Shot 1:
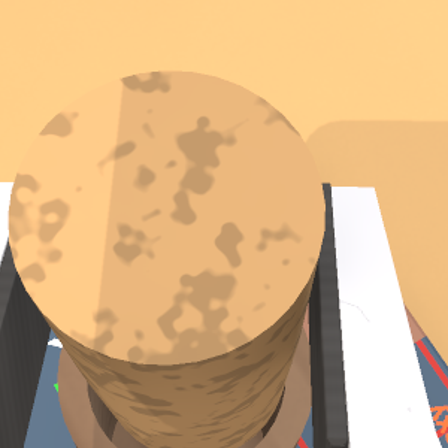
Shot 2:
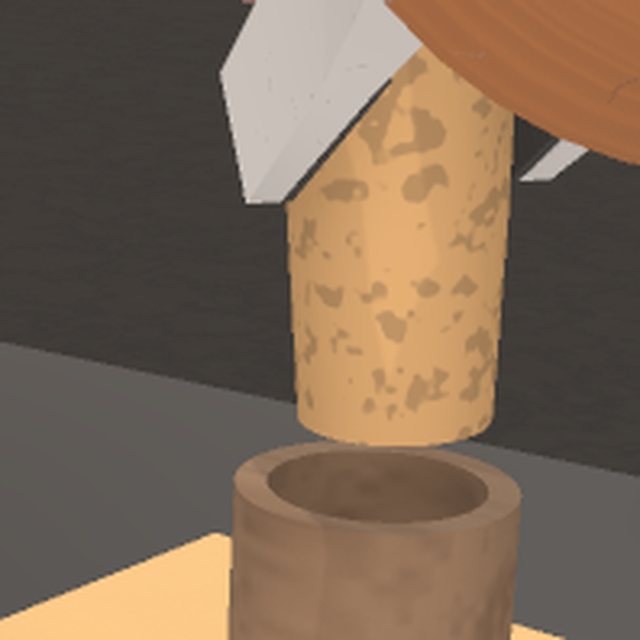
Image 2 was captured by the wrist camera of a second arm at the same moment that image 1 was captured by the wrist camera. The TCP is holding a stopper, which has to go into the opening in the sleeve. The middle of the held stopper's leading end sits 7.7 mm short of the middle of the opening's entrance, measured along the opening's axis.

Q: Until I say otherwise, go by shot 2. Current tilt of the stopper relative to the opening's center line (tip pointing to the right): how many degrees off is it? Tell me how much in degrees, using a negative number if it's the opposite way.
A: 3

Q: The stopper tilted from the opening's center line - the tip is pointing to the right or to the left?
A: right

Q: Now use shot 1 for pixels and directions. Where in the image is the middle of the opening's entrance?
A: (186, 374)

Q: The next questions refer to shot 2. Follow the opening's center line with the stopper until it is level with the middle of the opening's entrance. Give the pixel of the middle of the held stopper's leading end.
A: (390, 488)

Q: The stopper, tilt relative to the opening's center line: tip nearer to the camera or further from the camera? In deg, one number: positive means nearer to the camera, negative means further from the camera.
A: -1

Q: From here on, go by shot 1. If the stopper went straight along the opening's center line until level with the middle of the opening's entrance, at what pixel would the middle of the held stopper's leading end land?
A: (194, 384)

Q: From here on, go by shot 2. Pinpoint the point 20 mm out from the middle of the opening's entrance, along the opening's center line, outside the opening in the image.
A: (389, 295)

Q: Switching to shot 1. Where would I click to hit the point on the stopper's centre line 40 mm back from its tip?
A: (170, 233)

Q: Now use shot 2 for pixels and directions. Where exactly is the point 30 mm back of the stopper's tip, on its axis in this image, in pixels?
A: (398, 123)

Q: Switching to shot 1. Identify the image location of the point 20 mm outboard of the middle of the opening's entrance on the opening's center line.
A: (185, 324)

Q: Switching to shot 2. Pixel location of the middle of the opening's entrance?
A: (377, 485)

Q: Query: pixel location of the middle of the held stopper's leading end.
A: (394, 415)

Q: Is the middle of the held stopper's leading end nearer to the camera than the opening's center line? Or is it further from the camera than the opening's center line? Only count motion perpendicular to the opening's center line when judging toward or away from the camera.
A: nearer

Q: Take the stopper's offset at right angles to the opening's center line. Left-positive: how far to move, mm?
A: 1.3 mm

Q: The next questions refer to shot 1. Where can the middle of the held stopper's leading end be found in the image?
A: (194, 367)

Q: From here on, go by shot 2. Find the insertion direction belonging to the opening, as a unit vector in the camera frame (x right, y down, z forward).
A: [-0.05, 0.97, 0.24]

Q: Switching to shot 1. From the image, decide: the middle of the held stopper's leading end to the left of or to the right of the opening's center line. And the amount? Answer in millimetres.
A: right, 0.9 mm

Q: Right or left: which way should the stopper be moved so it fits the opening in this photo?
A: left

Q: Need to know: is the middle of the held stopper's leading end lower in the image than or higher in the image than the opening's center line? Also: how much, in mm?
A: lower, 1.2 mm

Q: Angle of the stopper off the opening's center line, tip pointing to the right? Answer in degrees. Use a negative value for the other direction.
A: 3

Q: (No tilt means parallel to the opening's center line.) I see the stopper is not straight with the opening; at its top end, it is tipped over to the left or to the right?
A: It is tipped to the left.
